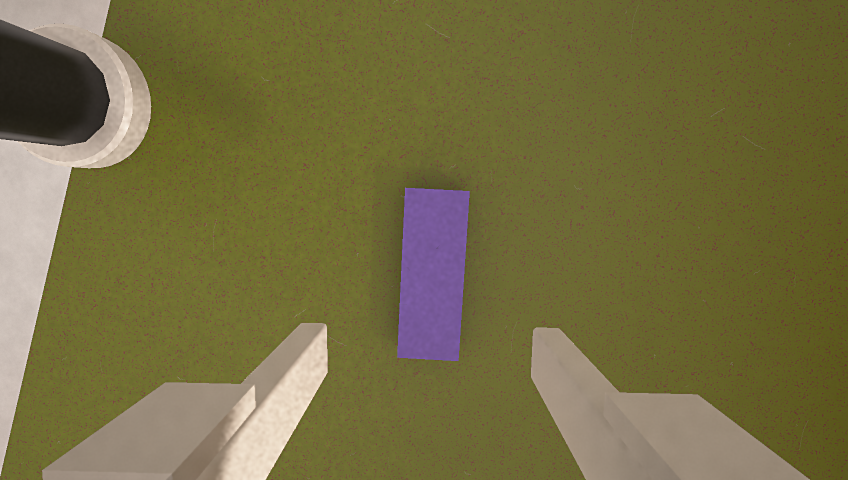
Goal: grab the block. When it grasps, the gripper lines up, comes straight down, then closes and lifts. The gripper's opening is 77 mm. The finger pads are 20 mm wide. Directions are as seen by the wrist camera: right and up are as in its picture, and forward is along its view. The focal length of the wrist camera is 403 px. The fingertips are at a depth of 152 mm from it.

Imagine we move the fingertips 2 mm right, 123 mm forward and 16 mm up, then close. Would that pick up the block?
Yes

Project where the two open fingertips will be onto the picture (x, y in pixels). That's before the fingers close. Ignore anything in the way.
(373, 276) and (485, 278)

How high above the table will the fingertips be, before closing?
13 mm

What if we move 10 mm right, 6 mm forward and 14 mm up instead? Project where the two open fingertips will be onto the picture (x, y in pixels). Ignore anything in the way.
(357, 310) and (553, 314)

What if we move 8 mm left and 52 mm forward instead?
(336, 321) and (488, 324)

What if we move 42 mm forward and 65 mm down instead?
(348, 459) and (508, 463)

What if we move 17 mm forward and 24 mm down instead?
(337, 394) and (520, 399)

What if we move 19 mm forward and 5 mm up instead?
(338, 324) and (519, 327)

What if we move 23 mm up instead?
(327, 289) and (531, 293)

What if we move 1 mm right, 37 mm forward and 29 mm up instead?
(348, 265) and (512, 268)
